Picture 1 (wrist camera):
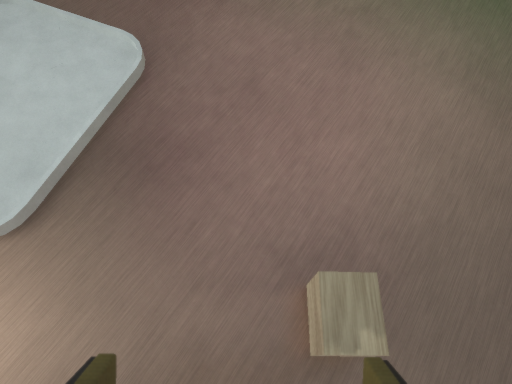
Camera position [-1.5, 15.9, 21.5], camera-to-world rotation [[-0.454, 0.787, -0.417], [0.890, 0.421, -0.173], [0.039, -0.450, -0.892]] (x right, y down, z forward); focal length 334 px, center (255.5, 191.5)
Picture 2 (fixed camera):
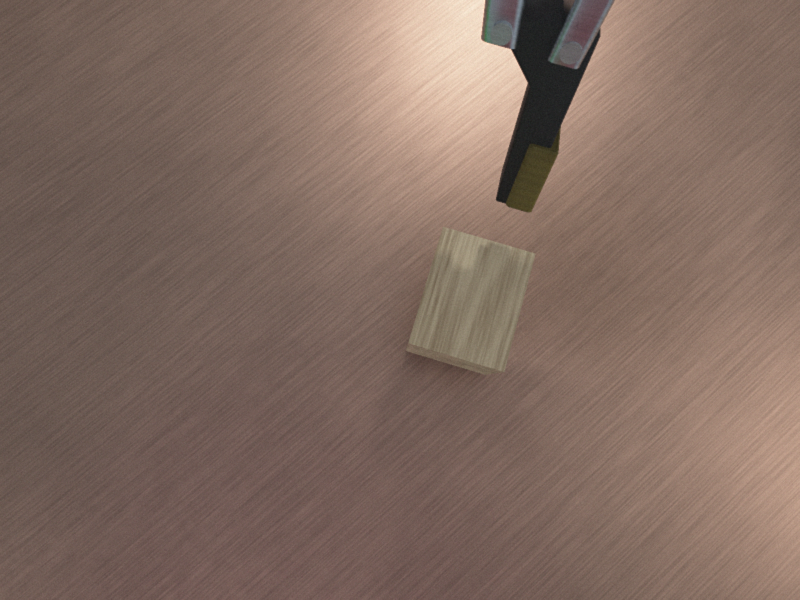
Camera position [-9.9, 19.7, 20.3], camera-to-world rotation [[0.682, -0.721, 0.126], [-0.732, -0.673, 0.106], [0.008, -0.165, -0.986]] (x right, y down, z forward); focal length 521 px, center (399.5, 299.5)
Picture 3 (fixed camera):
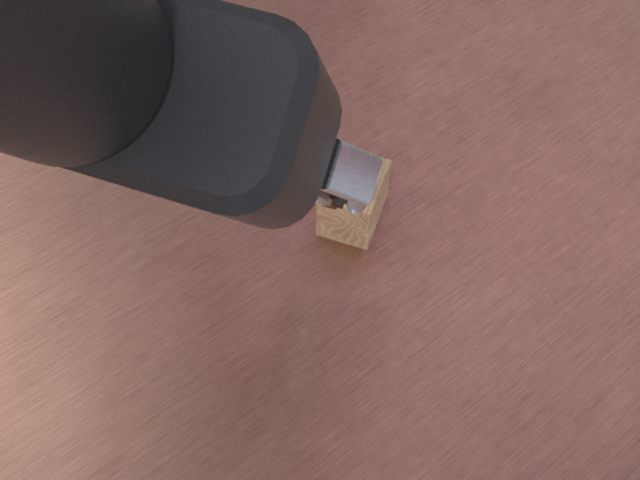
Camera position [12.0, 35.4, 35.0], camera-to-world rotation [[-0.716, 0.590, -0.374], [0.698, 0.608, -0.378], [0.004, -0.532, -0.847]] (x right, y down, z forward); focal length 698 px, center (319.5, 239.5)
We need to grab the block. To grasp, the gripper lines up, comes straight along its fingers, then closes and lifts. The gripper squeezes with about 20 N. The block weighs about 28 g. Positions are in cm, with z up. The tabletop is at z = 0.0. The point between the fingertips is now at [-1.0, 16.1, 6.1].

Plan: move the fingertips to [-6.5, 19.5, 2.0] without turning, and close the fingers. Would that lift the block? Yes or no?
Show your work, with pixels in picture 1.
Open fingertips: [252, 303] and [427, 306]
Their height above the table: 2.0 cm
Way in: clear.
The fingers overlap it by 2.3 cm from their tips.
Width at the pads: 3.1 cm
Once gripped, the pads press on it head-on.
Weight: about 28 g
Center of mass: [342, 315]
The pads can hold that.
Answer: Yes
